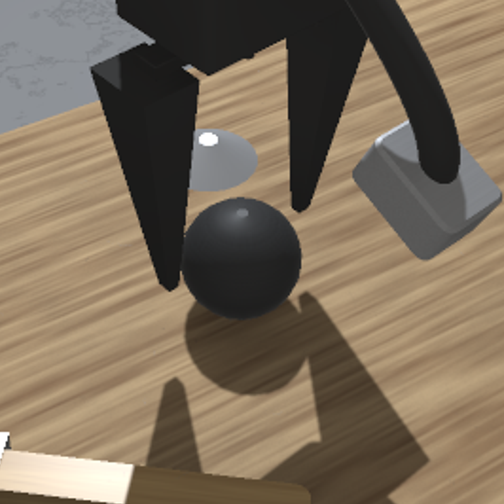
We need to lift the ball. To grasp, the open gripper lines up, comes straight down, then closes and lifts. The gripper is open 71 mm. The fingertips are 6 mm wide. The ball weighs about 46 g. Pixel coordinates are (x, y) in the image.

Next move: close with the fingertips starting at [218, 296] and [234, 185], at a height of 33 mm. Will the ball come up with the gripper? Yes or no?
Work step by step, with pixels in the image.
Way in: clear.
The fingers overlap it by 20 mm from their tips.
Width at the pads: 49 mm
Once gripped, the pads press on it about 20° from head-on.
Weight: about 46 g
Center of mass: [240, 258], 7 mm horizontally from the middle of where it's gripped
The pads can hold that.
Answer: Yes
